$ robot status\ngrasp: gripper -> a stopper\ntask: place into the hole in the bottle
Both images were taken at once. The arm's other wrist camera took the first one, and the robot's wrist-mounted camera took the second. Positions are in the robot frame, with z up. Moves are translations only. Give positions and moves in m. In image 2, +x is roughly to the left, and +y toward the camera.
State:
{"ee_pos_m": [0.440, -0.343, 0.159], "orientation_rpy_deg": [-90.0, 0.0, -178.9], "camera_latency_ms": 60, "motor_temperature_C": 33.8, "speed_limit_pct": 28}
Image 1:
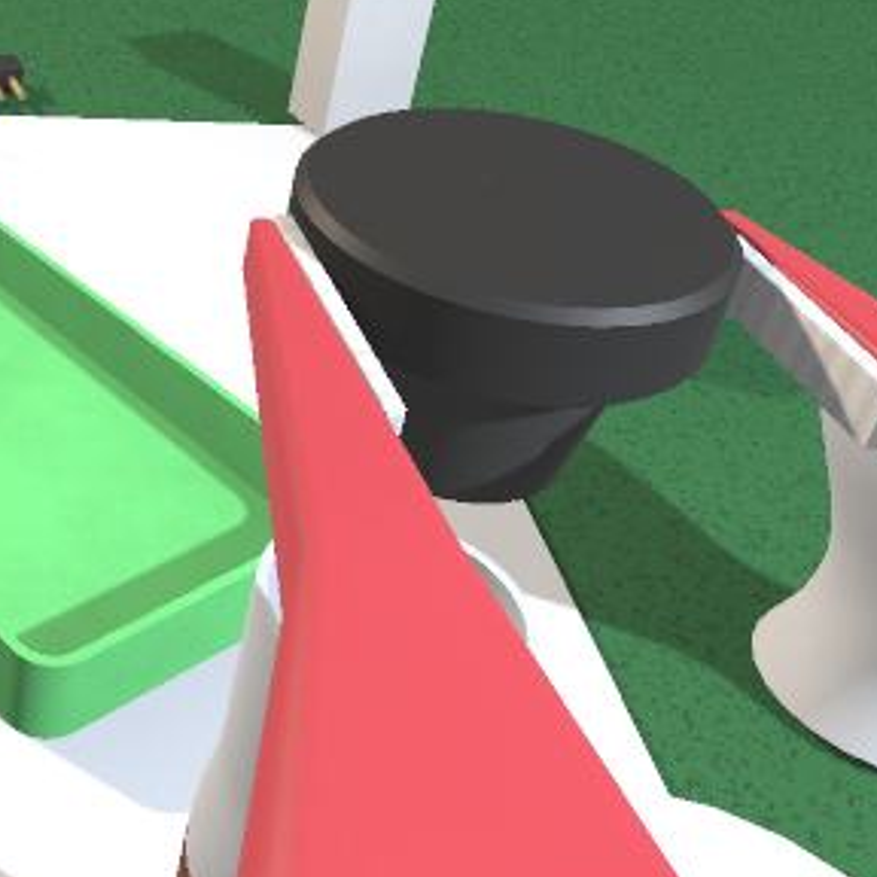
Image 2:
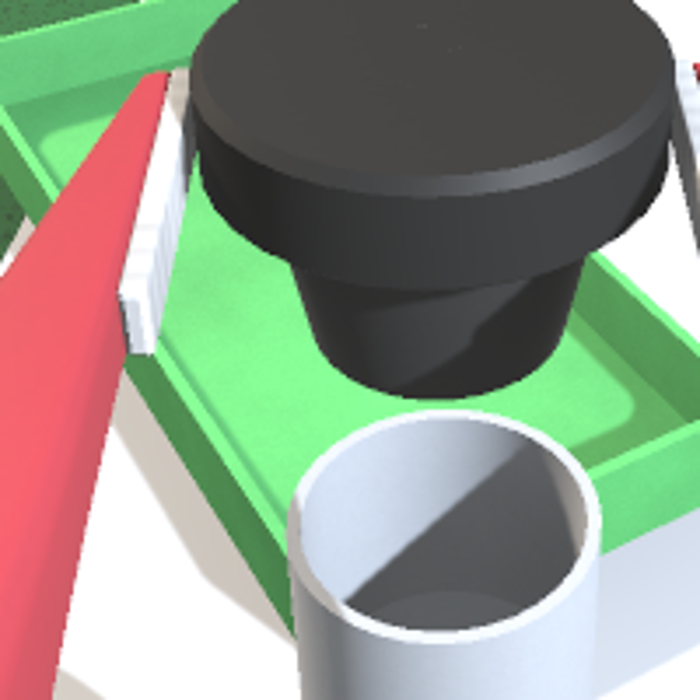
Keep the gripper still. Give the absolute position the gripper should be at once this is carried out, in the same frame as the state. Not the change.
[0.440, -0.343, 0.159]
